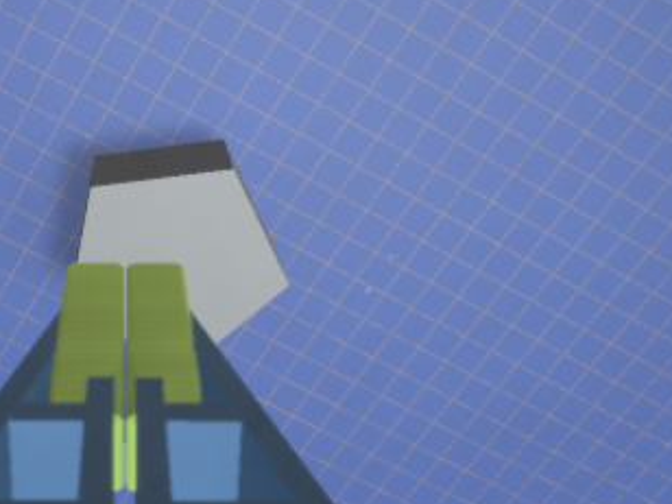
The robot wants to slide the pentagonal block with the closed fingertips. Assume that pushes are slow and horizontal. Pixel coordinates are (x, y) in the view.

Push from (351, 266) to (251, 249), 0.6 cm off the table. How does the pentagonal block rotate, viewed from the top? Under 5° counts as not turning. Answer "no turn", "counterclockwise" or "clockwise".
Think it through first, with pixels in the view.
In the view, it goes mostly left.
The center of mass is at (171, 246). Projected to the push's height, it's at (170, 236).
The push's line passes through the center of mass.
Pushing left, through the center of mass, slides it with almost no turn.
Answer: no turn
